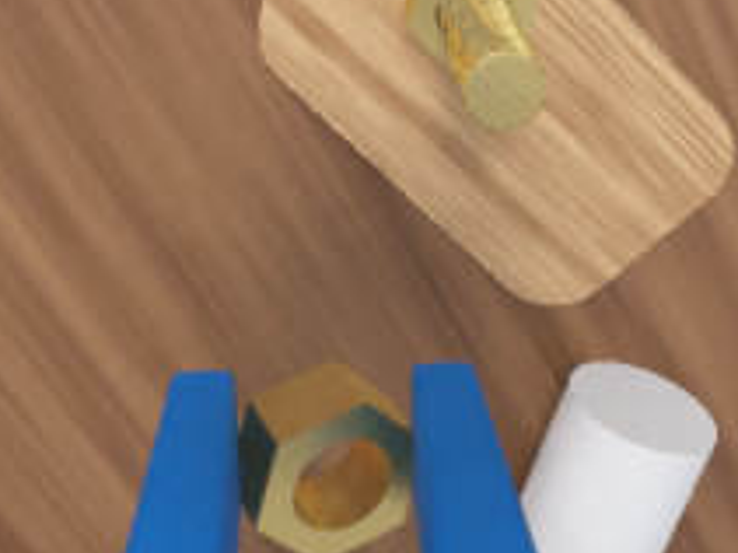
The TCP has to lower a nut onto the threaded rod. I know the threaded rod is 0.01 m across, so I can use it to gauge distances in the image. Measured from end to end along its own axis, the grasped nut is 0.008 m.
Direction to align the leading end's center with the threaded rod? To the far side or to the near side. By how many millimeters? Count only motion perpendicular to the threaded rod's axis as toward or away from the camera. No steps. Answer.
Near side, 21 mm
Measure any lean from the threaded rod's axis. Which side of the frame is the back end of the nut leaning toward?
Right
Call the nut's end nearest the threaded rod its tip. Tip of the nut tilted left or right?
Left
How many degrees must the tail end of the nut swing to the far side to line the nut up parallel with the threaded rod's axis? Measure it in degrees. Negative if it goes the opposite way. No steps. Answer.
-4
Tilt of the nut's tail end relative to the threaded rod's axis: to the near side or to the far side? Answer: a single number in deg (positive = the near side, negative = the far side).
-4
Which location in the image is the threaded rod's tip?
(504, 92)
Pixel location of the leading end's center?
(310, 437)
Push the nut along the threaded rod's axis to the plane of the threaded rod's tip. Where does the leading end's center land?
(307, 290)
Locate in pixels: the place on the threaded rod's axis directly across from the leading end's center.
(548, 209)
